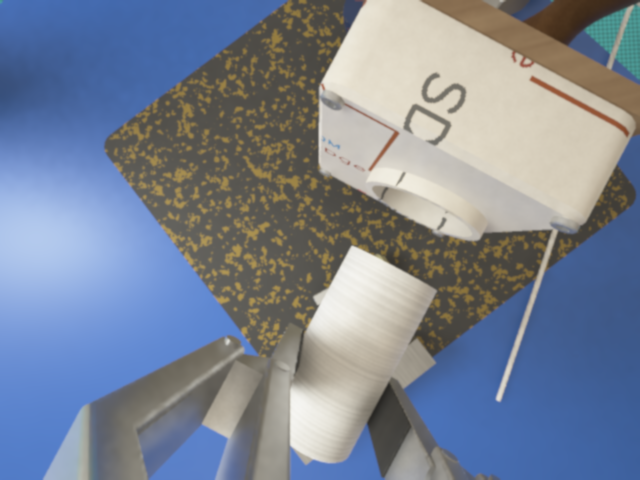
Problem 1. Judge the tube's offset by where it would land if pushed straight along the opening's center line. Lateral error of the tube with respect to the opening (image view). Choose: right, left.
Right

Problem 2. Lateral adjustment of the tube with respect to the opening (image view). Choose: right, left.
Left

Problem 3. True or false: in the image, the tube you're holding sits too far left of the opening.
False
